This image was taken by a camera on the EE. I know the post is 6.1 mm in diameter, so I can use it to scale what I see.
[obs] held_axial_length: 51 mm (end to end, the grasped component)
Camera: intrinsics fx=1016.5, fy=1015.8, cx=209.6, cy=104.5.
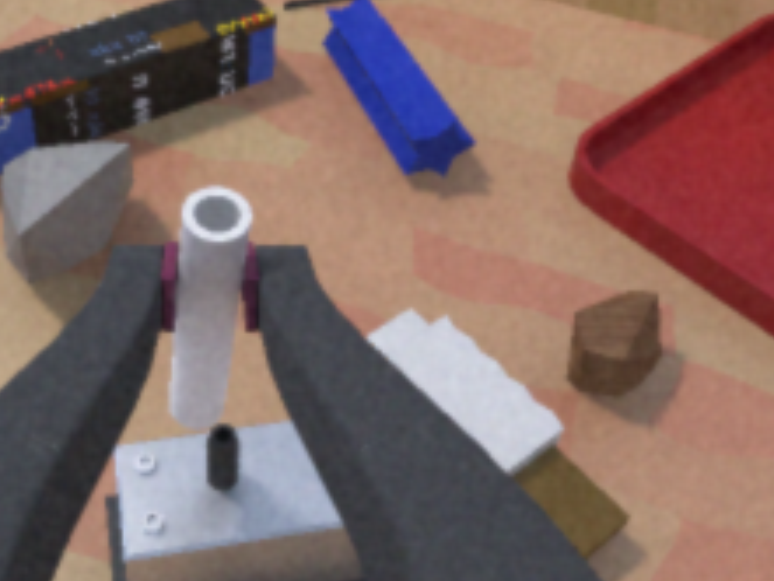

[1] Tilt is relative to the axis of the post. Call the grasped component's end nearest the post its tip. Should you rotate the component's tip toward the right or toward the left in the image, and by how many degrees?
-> Toward the right, 4°
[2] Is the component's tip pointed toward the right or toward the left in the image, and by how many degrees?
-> Toward the left, 4°
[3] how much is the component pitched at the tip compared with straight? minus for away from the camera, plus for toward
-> -4°
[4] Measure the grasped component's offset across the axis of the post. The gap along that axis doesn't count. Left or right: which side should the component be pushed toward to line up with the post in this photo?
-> right
